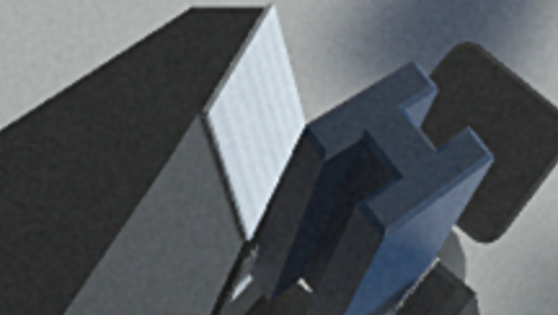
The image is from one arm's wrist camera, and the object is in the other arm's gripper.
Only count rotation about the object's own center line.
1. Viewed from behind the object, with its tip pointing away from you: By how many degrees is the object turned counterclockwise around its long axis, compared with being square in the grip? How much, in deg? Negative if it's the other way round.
13.2
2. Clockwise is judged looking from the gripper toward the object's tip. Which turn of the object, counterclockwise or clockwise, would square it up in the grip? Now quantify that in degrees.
13.2 deg clockwise
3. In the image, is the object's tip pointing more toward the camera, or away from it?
Toward
